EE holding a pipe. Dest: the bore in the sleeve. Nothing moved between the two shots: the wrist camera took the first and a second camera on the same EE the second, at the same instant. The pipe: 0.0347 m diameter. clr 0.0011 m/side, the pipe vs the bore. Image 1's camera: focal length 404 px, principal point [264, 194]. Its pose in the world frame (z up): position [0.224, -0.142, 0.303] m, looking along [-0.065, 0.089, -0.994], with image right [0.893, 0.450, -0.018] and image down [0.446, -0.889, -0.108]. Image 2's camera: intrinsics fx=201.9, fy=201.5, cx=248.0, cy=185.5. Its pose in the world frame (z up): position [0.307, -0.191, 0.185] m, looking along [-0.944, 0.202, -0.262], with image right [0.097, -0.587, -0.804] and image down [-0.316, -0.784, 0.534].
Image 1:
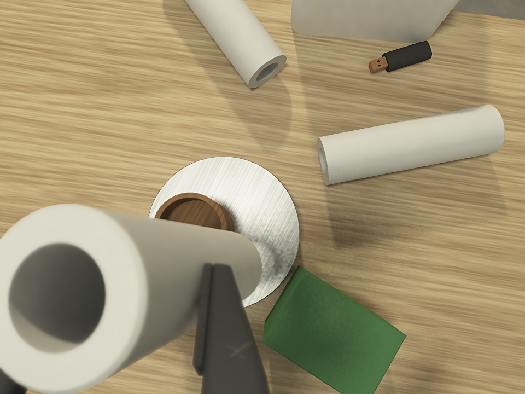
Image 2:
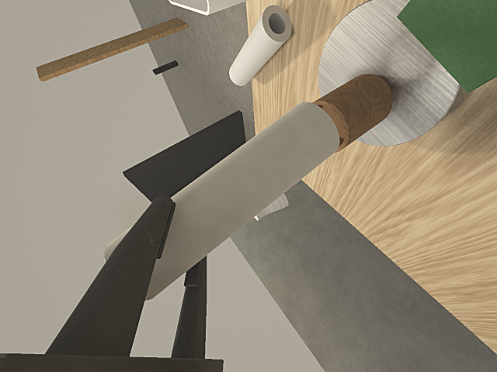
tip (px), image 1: [226, 267]
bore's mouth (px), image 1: [189, 229]
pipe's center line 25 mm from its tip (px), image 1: [211, 270]
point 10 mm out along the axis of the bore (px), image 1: [185, 229]
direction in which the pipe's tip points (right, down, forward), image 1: [0.16, 0.13, 0.98]
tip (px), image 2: [315, 129]
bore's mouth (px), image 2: [324, 128]
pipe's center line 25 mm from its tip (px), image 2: [282, 154]
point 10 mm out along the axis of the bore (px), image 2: [314, 134]
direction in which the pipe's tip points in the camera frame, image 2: [0.78, -0.61, 0.13]
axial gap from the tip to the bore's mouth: 32 mm
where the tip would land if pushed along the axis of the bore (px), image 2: [352, 105]
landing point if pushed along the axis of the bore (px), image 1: [233, 263]
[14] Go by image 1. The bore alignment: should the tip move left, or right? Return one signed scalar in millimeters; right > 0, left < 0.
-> -25
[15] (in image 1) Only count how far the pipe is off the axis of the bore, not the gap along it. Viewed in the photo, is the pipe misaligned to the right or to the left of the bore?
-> Right
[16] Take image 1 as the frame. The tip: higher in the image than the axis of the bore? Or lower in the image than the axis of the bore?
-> lower
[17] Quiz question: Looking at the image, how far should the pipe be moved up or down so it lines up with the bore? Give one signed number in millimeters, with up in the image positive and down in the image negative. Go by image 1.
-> +19 mm
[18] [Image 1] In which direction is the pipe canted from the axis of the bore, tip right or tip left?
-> right
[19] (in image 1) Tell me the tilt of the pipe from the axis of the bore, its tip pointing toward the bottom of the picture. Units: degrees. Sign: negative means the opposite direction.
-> 1
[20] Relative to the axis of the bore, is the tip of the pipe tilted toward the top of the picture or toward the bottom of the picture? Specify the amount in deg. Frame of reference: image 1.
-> 1° down
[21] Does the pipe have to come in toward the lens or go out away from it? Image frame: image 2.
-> out
